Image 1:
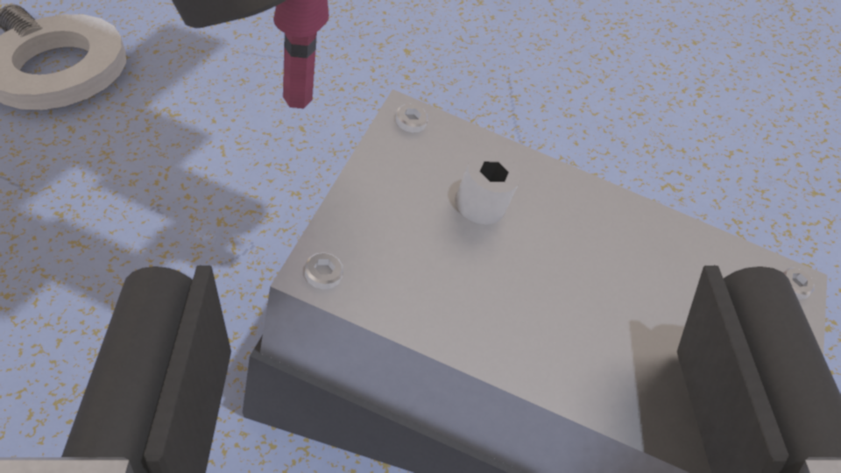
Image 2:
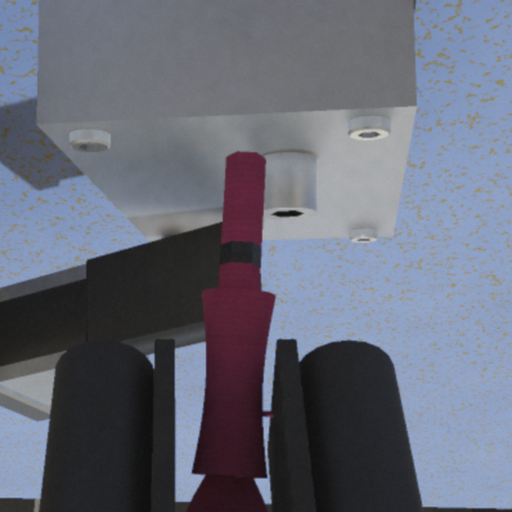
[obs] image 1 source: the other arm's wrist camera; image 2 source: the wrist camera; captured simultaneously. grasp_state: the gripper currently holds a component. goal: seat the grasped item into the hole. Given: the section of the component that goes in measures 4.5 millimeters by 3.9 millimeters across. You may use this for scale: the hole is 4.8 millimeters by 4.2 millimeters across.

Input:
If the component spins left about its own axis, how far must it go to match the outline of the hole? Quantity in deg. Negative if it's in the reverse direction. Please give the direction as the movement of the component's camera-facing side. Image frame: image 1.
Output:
-9
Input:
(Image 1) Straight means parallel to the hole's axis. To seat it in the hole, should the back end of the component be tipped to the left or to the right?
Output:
right
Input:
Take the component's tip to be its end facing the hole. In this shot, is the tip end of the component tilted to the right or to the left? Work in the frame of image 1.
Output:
It's tilted to the right.
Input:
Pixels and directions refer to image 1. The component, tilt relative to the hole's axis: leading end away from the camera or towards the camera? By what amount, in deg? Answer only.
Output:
away, 2°
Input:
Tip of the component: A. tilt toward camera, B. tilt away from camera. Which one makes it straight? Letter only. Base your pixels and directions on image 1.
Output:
A
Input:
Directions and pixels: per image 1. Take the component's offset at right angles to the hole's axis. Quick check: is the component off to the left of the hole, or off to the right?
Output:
It's off to the left.
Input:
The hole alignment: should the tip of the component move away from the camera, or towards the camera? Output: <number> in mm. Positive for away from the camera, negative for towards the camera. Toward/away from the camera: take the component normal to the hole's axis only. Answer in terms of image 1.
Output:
-3
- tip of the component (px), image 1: (297, 99)
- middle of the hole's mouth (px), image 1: (494, 171)
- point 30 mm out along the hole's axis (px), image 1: (563, 11)
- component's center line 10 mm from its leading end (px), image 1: (299, 48)
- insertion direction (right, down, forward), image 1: [-0.22, 0.60, 0.77]
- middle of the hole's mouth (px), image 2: (287, 213)
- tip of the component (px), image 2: (246, 156)
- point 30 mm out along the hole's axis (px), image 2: (290, 431)
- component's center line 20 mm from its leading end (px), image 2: (236, 334)
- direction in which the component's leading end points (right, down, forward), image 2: [0.06, -0.98, 0.18]
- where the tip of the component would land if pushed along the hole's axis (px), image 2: (246, 154)
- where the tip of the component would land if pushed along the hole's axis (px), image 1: (297, 101)
